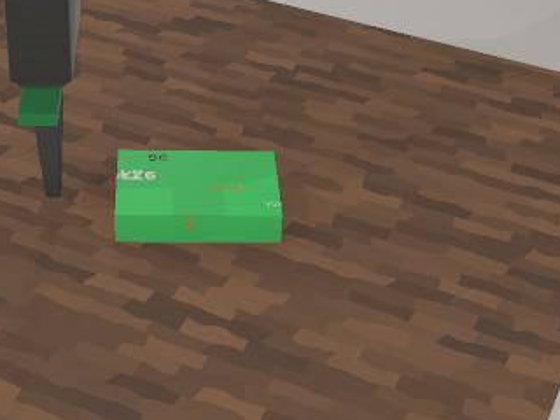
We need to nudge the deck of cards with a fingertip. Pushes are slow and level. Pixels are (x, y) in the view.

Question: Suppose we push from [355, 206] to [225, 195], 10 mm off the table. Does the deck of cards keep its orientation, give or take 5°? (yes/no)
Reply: yes
